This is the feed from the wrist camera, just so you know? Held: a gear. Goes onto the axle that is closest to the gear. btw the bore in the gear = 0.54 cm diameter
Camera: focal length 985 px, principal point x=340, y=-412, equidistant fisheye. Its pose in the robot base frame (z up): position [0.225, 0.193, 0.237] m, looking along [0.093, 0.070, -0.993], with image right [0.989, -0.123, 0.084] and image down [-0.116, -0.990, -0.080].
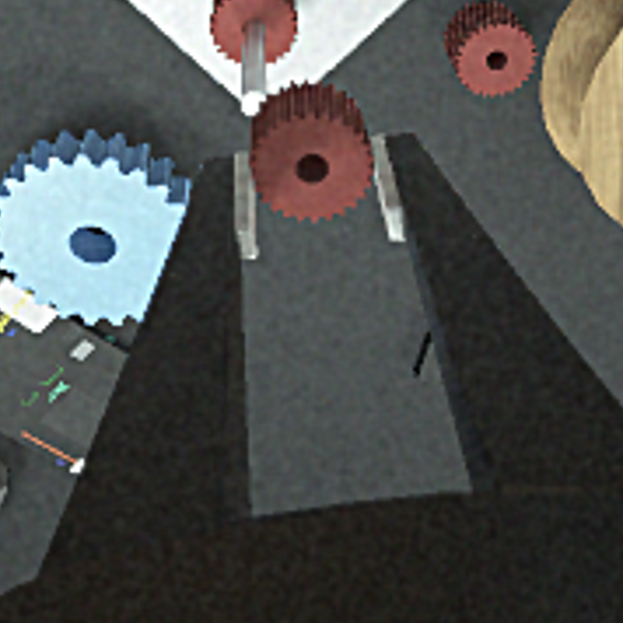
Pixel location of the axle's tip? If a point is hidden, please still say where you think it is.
x=254, y=104

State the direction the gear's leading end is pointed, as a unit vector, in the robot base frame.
[0.00, -0.09, -1.00]

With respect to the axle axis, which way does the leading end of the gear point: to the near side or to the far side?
Far side

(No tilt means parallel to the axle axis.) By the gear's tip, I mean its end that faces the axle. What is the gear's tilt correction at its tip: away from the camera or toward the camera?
The tip needs 5° toward the camera.

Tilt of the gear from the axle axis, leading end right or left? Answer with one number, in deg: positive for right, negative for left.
0

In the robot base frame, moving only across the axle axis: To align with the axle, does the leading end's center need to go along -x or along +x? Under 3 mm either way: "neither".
-x

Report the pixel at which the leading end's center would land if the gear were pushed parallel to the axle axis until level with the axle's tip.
x=304, y=104

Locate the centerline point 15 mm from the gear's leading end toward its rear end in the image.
x=311, y=163

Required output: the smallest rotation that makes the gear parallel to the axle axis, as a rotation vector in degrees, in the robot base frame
[5, 0, 0]

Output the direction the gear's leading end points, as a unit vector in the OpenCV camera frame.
[-0.07, 0.17, 0.98]

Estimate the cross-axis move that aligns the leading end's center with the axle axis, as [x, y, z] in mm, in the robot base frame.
[-9.2, 1.4, 0.0]

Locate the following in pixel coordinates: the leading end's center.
x=307, y=130
